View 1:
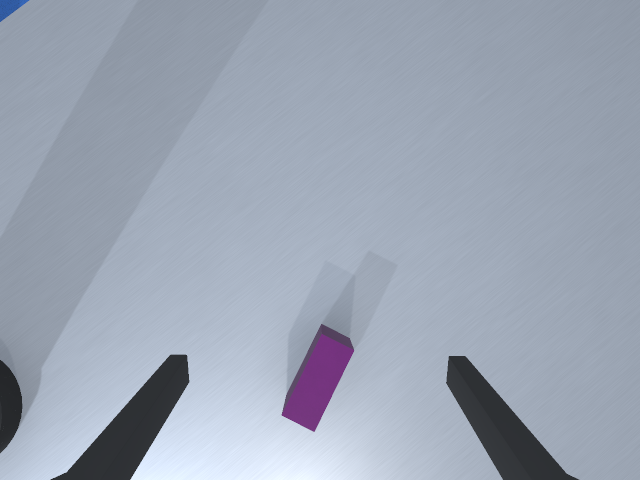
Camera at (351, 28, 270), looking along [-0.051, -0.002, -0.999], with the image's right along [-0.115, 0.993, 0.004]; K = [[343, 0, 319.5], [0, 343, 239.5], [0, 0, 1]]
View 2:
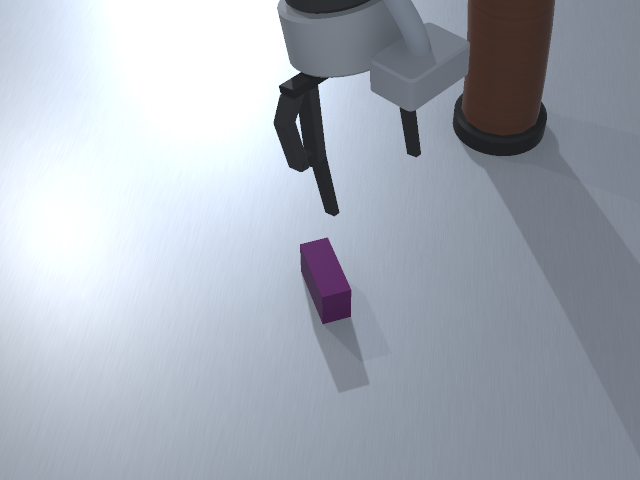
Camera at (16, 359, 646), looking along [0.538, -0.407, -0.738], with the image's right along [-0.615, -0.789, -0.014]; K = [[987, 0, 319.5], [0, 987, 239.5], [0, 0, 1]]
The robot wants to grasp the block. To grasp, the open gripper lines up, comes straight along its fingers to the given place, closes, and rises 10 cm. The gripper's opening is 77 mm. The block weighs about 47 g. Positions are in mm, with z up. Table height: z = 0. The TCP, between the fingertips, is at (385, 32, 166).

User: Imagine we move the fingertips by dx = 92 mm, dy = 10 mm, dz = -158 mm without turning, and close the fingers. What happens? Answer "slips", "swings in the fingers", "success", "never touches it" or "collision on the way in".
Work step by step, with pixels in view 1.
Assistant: Open fingertips: (265, 426) and (368, 427)
Their height above the table: 8 mm
Way in: clear.
Between the pads: nothing. They close 6 mm to the side of it.
Answer: never touches it

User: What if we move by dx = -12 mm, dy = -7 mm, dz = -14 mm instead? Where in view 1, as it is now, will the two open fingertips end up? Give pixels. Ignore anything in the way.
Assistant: (189, 316) and (415, 317)

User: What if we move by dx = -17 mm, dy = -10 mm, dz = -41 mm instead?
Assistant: (208, 293) and (392, 294)

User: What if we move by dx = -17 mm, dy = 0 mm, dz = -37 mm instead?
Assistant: (228, 296) and (417, 297)

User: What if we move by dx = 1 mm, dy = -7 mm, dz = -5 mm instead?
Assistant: (170, 363) and (417, 364)
